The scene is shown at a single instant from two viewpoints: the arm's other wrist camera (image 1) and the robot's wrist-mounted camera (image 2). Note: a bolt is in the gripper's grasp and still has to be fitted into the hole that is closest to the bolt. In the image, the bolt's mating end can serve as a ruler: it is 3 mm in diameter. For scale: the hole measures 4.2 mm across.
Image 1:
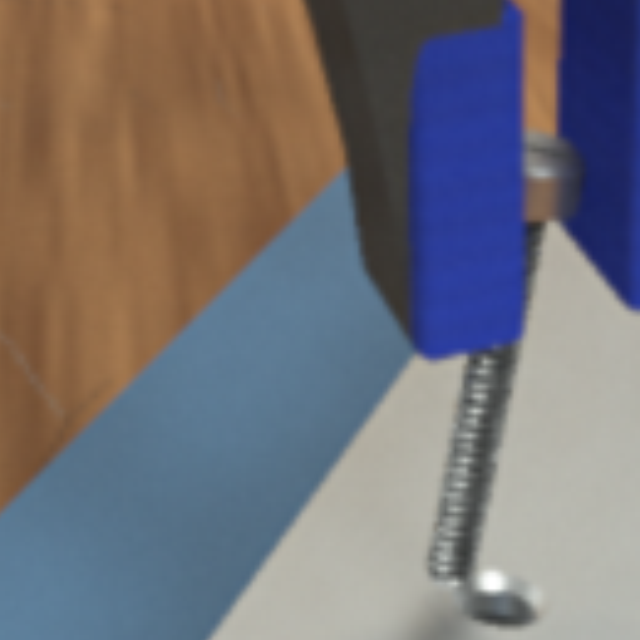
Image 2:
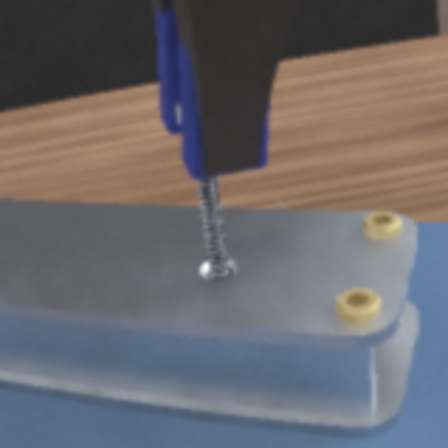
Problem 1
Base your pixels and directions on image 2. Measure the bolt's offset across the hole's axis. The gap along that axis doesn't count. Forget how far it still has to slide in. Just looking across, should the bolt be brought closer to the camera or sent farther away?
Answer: farther away
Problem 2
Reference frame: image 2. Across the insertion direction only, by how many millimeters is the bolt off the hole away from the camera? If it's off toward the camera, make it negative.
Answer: -3.2 mm
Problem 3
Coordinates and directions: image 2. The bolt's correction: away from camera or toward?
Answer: Away from the camera.
